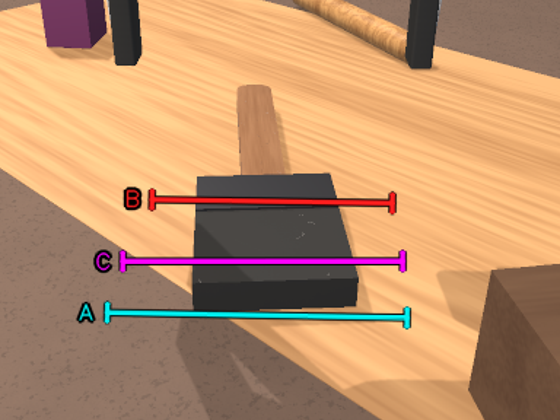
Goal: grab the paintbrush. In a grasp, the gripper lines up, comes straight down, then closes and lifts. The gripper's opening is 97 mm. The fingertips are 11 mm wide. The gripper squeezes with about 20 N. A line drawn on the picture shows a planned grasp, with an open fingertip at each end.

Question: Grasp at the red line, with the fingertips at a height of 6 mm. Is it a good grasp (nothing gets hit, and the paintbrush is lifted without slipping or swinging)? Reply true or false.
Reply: true
